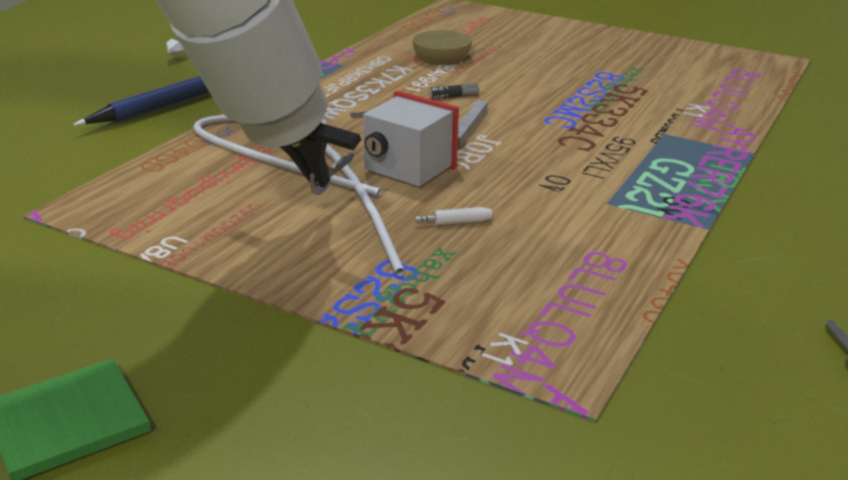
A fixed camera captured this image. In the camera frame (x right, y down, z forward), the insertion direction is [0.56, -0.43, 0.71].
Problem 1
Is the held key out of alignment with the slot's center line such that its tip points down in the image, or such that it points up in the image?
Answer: Up
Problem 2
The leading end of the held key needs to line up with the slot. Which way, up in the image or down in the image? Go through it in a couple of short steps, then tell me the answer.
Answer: Tip at (352, 154), slot at (373, 146)
Gap along the axis ≈ 20.9 mm
Pushed straight in, it lands at (370, 144)
Its miss has a component of 3.5 px up in the image
Scale that way ≈ 1.4 px/mm
Offset = 3.5 / 1.4 = 2.5 mm
=> Down
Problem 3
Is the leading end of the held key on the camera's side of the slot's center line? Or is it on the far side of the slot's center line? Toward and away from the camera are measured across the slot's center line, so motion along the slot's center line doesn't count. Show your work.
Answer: Tip at (352, 154), slot at (373, 146)
Gap along the axis ≈ 20.9 mm
Pushed straight in, it lands at (370, 144)
Its miss has a component of 2.0 px away from the camera
Scale that way ≈ 1.0 px/mm
Offset = 2.0 / 1.0 = 2.0 mm
=> Far side
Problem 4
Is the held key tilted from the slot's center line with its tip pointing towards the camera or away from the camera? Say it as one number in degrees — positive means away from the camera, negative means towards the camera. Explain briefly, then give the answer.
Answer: Tip at (352, 154)
50 mm back along its center line: (312, 184)
If it were straight, that would be at (306, 180)
The difference has a component of 3.0 px towards the camera
At about 1.0 px/mm, that's 3.0 / 1.0 = 3.0 mm
Its tail end leans asin(3.0 / 50) = 3° that way, so its tip points away from the camera
=> +3
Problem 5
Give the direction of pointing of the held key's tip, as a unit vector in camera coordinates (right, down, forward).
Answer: [0.47, -0.49, 0.74]
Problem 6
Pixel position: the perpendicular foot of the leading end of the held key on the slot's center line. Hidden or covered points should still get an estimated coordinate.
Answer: (356, 156)
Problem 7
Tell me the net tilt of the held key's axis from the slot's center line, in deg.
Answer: 6 degrees
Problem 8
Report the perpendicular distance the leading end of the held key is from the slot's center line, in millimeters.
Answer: 3.2 mm
